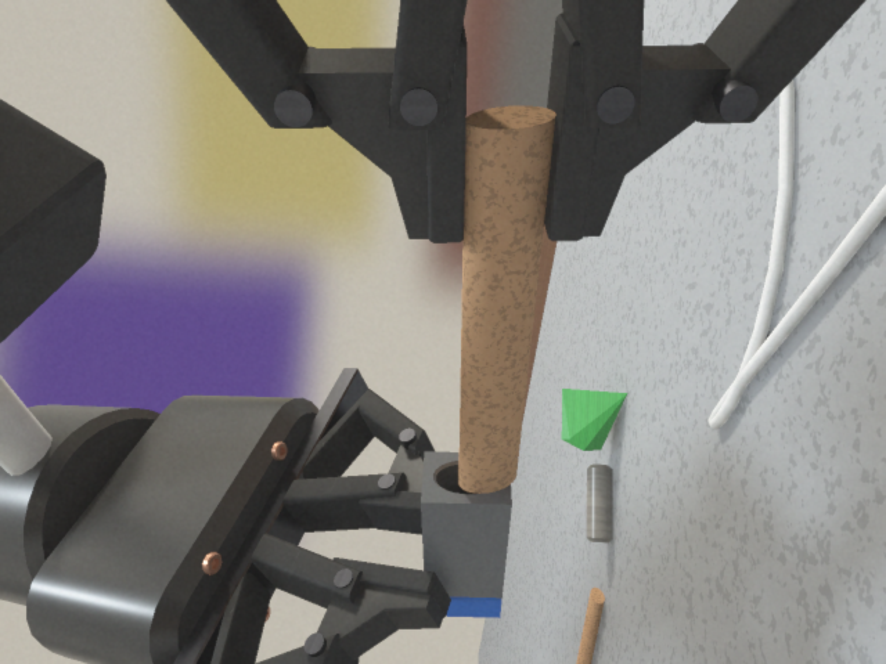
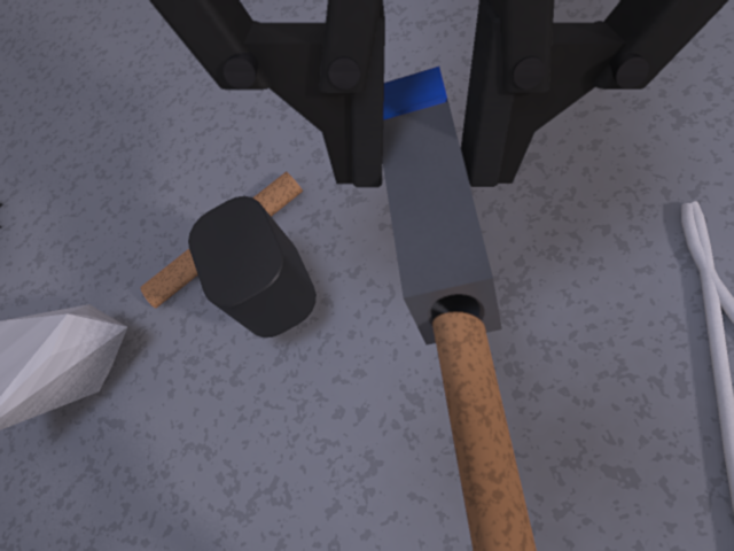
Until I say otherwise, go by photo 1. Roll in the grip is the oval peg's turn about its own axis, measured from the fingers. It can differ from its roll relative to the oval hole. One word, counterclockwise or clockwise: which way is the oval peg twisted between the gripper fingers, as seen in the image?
counterclockwise
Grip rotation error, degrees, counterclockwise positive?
+15°
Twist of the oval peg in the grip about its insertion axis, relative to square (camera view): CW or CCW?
CCW
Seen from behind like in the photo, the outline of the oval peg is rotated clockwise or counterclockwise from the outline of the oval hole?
counterclockwise
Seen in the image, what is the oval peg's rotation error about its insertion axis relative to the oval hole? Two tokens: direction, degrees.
anticlockwise 18
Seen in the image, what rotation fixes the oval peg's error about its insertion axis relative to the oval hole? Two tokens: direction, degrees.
clockwise 18
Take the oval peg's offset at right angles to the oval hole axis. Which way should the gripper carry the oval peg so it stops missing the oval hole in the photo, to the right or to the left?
It should carry it to the left.
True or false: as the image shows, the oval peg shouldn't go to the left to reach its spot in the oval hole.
False
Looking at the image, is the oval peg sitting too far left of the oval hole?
No
